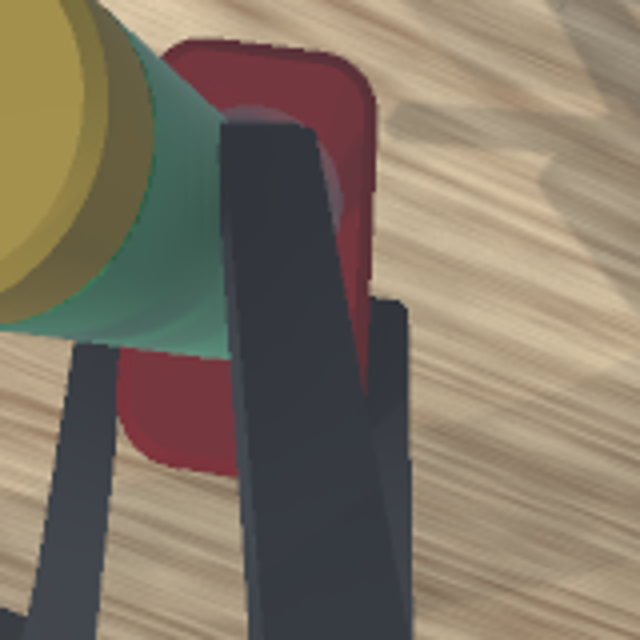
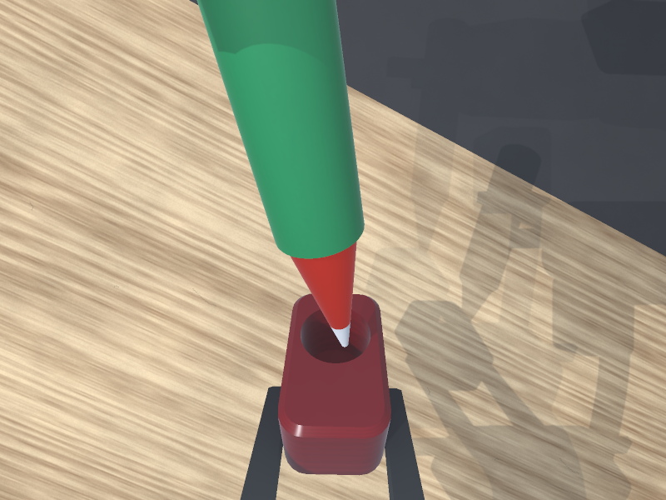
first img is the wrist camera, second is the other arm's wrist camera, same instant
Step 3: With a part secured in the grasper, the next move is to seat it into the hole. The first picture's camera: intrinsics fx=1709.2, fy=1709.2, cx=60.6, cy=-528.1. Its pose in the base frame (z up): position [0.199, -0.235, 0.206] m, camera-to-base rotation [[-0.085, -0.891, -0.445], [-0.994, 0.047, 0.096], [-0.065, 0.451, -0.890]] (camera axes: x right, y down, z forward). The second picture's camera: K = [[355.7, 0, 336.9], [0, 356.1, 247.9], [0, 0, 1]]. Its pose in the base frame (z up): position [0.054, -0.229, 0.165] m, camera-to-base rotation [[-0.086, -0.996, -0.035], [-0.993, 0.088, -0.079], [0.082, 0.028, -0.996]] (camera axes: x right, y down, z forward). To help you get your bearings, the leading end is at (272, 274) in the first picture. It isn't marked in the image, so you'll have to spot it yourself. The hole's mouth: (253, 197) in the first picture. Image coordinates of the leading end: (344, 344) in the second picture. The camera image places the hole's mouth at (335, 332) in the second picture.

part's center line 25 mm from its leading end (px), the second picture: (329, 277)
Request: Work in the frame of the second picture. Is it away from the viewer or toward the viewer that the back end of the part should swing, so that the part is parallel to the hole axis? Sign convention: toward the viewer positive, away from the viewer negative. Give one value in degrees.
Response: 0
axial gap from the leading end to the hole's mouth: 5.8 mm
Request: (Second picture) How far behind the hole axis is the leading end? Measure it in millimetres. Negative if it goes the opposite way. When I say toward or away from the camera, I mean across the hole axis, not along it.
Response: -8.3
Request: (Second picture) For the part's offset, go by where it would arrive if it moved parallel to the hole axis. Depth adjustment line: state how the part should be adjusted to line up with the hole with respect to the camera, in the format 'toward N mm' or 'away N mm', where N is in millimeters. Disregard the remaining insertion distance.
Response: away 8.3 mm
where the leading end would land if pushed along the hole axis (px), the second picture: (344, 356)
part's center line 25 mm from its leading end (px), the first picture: (241, 259)
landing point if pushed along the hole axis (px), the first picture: (270, 276)
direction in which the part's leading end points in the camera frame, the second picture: [0.15, 0.78, 0.60]
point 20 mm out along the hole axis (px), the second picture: (336, 285)
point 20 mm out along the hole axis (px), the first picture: (259, 184)
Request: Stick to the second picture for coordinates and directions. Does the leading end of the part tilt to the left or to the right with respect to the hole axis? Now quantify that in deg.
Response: 10° right
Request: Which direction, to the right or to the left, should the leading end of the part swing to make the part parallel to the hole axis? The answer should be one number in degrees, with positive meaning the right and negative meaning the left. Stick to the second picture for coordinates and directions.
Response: -10
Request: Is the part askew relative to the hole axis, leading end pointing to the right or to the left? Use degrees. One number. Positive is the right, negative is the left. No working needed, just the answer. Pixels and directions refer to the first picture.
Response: 9
